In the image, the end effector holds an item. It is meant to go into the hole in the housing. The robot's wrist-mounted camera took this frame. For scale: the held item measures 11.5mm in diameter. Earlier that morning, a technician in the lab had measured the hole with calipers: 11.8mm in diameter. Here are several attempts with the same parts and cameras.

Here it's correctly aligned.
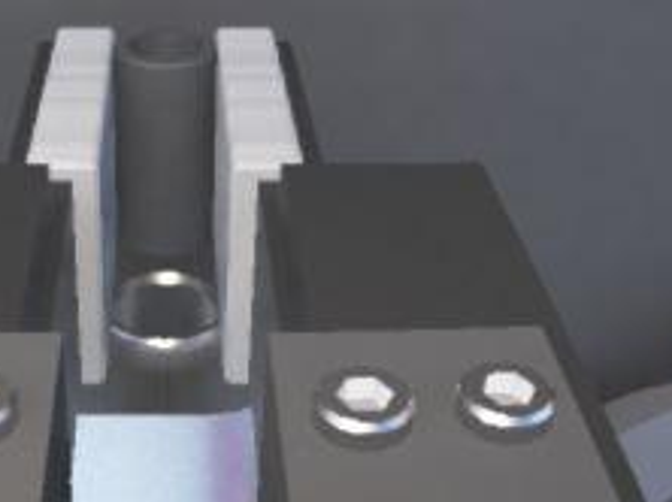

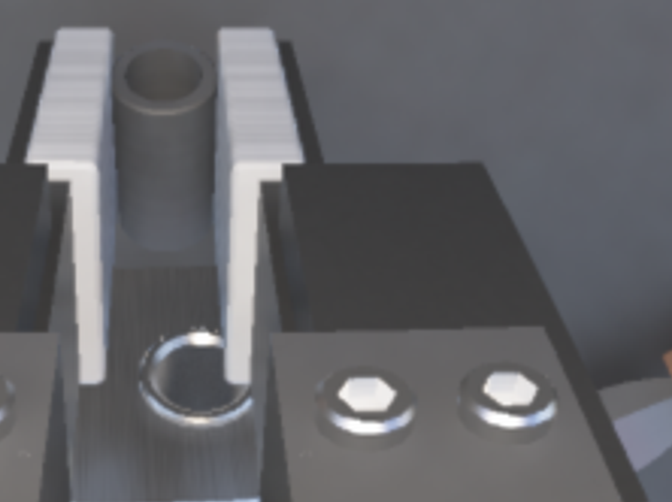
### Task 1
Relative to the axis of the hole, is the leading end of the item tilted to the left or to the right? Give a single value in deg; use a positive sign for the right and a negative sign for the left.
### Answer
1.3
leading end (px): (166, 214)
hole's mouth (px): (200, 372)

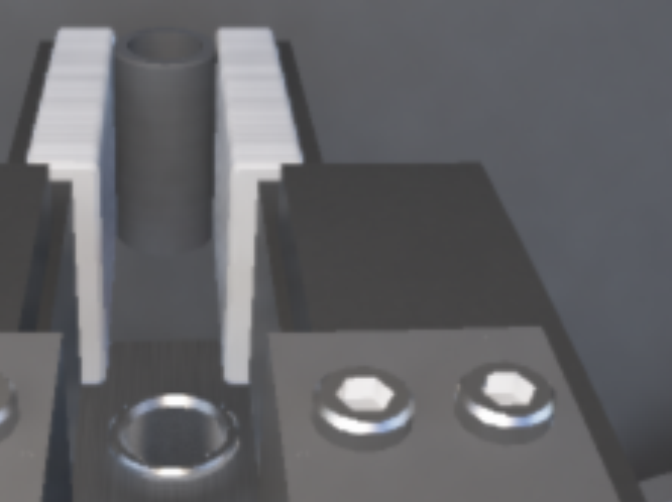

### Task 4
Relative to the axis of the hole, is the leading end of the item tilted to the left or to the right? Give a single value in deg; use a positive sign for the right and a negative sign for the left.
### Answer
-2.0
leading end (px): (165, 229)
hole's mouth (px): (173, 429)

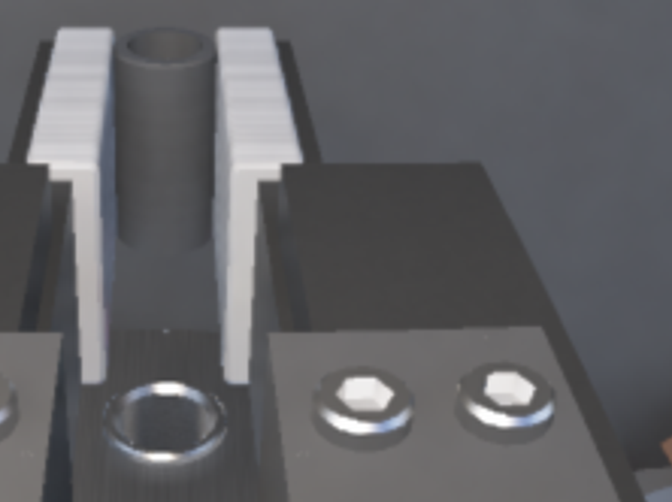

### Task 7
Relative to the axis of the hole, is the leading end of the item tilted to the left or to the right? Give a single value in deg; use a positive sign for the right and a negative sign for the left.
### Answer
0.0
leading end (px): (164, 229)
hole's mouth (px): (164, 415)

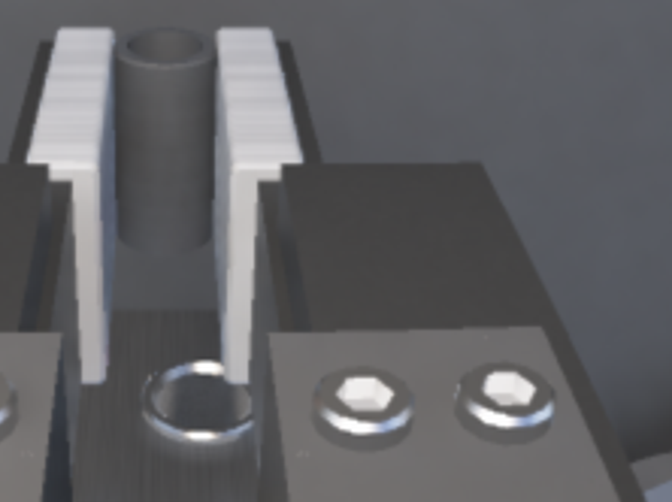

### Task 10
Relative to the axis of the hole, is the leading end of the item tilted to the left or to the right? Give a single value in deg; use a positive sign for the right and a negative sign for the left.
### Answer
-0.1
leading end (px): (164, 229)
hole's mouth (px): (204, 394)

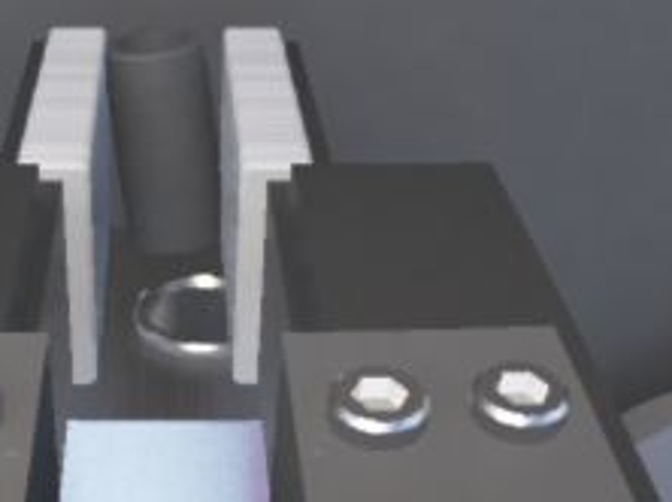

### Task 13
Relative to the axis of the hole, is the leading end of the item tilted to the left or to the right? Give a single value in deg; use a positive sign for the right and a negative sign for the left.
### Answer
7.0
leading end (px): (176, 230)
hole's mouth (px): (202, 307)

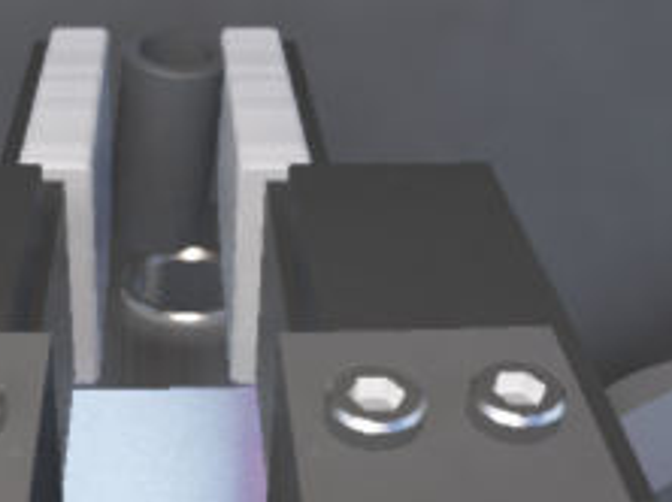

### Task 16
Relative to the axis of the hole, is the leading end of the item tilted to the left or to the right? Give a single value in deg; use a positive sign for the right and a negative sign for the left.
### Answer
-6.0
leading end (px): (154, 226)
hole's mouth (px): (189, 278)
